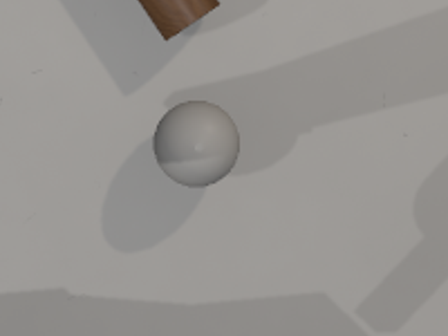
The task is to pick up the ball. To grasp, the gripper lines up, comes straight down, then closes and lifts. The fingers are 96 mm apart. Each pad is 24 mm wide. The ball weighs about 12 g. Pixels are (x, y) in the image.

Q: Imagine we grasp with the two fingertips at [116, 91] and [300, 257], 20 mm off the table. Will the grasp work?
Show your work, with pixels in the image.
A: Way in: clear.
The fingers overlap it by 14 mm from their tips.
Width at the pads: 31 mm
Once gripped, the pads press on it about 10° from head-on.
Weight: about 12 g
Center of mass: [196, 143], 5 mm horizontally from the middle of where it's gripped
The pads can hold that.
Answer: Yes
